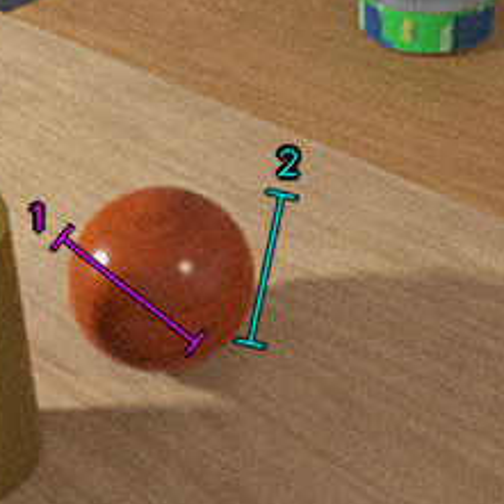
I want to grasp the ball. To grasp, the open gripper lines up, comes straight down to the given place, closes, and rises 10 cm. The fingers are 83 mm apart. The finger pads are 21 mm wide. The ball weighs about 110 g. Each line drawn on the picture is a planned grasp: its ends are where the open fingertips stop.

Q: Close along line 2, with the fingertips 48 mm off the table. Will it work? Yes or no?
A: No
